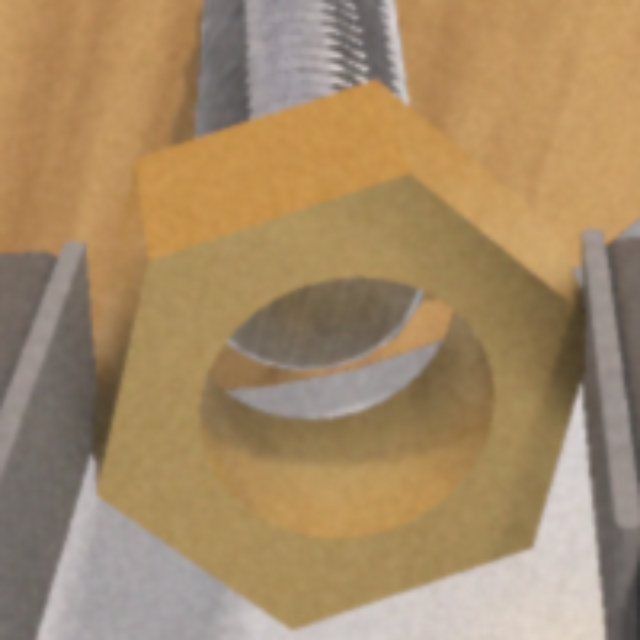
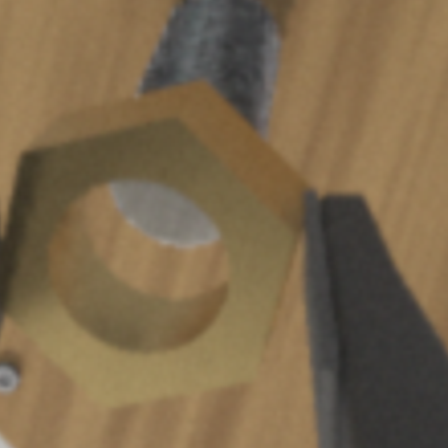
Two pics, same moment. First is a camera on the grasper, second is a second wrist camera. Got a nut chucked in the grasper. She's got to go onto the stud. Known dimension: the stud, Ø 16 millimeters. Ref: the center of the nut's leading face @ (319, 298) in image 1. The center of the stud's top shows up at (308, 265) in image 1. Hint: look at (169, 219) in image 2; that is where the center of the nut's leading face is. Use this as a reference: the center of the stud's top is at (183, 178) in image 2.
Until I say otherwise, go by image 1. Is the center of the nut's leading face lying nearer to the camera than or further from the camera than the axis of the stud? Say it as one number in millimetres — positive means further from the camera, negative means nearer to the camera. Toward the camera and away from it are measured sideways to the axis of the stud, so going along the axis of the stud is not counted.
-1
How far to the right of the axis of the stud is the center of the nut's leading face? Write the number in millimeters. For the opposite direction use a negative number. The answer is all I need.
1
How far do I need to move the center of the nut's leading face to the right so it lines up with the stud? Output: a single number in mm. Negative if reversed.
-1
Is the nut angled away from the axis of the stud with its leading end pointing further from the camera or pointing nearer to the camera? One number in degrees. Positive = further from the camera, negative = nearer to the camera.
-2
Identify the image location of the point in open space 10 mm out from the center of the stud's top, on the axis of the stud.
(311, 334)
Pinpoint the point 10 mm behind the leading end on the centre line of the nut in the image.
(340, 379)
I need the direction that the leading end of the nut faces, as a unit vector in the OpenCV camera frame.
[-0.18, -0.40, 0.90]
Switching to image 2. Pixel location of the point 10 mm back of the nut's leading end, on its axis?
(146, 254)
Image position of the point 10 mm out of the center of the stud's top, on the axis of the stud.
(172, 213)
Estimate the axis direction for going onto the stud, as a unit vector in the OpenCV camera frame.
[0.06, -0.31, 0.95]
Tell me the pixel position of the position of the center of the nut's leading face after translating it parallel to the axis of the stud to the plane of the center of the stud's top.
(177, 190)
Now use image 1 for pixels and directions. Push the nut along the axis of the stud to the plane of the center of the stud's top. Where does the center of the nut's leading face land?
(317, 245)
